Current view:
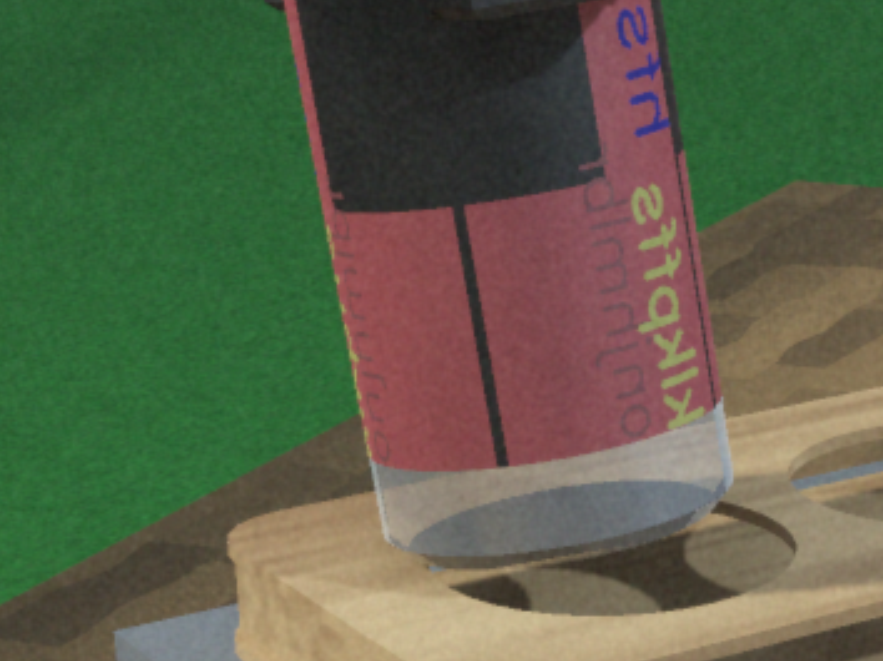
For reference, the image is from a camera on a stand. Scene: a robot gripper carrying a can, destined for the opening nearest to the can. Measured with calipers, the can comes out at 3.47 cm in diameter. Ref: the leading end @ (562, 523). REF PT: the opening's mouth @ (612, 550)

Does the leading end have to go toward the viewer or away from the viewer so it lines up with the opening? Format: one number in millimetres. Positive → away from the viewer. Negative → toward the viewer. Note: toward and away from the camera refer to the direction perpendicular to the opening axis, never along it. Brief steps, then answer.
Leading end at (562, 523), opening at (612, 550)
Gap along the axis ≈ 2.5 mm
Pushed straight in, it lands at (563, 547)
Its miss has a component of 4.8 px away from the viewer
Scale that way ≈ 3.4 px/mm
Offset = 4.8 / 3.4 = 1.4 mm
Answer: -1.4
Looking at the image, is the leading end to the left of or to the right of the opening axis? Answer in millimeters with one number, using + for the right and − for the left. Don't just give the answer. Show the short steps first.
Leading end at (562, 523), opening at (612, 550)
Gap along the axis ≈ 2.5 mm
Pushed straight in, it lands at (563, 547)
Its miss has a component of 49.3 px to the left
Scale that way ≈ 10.19 px/mm
Offset = 49.3 / 10.19 = 4.8 mm
Answer: -4.8
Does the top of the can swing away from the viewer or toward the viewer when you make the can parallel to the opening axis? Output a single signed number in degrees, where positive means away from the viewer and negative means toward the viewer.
-5
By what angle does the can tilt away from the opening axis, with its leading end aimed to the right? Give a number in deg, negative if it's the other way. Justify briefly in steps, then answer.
Leading end at (562, 523)
30 mm back along its center line: (511, 223)
If it were straight, that would be at (551, 224)
The difference has a component of 40.8 px to the left
At about 10.52 px/mm, that's 40.8 / 10.52 = 3.9 mm
Its top leans asin(3.9 / 30) = 7° that way, so its leading end points to the right
Answer: 7
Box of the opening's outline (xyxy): [428, 492, 796, 616]
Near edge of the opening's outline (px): (616, 615)
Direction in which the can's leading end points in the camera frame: [0.14, 0.96, 0.25]
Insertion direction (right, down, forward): [0.01, 0.95, 0.32]
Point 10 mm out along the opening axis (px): (609, 453)
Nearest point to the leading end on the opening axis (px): (611, 526)
